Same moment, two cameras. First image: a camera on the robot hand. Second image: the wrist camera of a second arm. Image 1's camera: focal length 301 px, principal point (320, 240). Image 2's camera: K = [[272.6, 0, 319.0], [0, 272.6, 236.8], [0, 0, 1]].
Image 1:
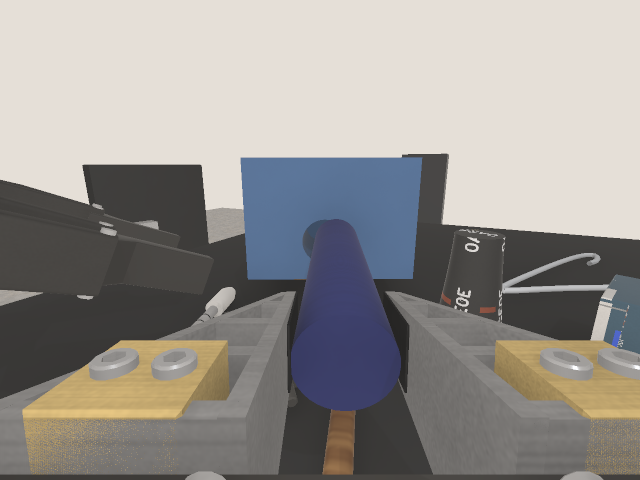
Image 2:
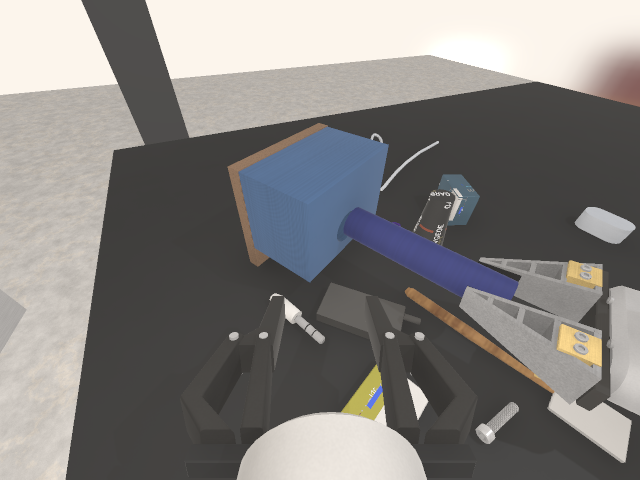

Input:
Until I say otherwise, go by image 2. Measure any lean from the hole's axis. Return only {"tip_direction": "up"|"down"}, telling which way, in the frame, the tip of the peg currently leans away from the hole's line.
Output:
{"tip_direction": "up"}
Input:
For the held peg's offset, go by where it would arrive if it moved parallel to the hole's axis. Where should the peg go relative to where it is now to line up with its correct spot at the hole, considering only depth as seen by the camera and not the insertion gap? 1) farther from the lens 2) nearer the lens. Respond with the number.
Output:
2
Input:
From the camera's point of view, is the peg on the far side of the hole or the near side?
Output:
The far side
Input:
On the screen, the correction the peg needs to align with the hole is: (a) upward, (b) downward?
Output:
(b) downward
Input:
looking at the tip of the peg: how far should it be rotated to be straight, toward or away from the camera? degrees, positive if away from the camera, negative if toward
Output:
-2°
